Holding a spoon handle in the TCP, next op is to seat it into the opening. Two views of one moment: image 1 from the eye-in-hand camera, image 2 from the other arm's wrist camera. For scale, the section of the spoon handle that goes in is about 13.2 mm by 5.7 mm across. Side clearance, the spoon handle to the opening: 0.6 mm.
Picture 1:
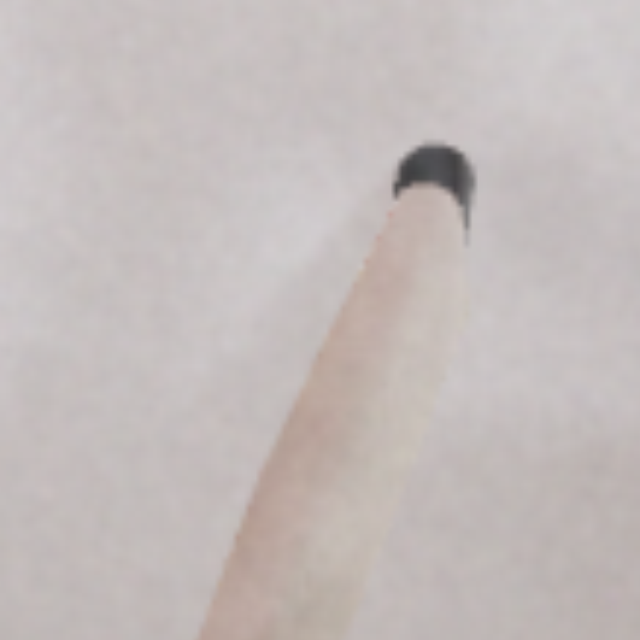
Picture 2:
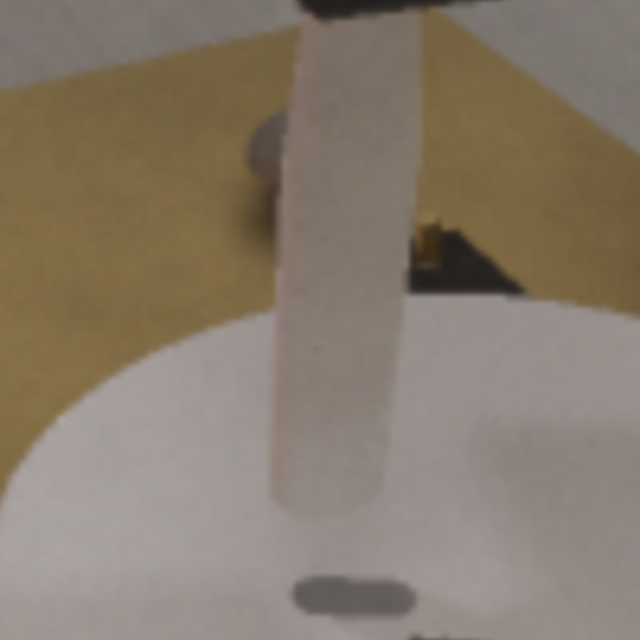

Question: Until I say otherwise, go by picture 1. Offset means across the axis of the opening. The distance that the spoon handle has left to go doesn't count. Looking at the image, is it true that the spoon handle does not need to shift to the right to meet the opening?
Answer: Yes

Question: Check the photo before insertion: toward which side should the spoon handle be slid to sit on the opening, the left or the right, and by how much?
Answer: The left, 0.9 mm

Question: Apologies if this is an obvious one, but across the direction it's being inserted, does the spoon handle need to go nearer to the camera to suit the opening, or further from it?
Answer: further

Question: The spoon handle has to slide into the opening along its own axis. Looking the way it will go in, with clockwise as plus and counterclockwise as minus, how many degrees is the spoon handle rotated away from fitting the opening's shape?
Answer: -13°

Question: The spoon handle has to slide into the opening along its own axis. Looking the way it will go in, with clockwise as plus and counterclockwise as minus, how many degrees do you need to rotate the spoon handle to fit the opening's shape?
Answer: +13°

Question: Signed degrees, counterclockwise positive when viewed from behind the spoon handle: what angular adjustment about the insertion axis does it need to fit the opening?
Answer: -13

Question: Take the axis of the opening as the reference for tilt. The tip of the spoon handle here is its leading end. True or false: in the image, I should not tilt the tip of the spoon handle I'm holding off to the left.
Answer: False

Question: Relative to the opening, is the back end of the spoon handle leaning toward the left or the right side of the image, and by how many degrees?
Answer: Toward the left side, 9 degrees
